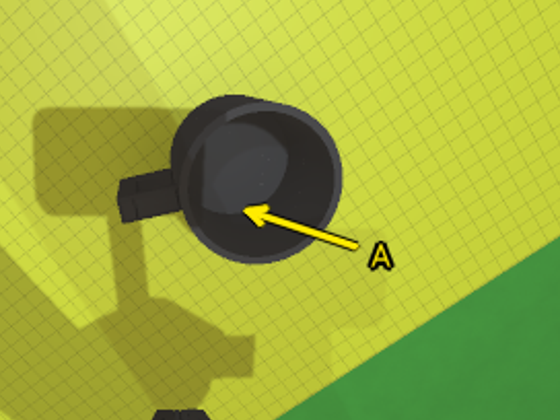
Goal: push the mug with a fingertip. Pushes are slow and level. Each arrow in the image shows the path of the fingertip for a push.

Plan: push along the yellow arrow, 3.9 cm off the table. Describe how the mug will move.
It slides, and turns clockwise by about 25° (seen from above).

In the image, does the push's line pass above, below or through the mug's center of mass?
Below it

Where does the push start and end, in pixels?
From (355, 246) to (247, 210)
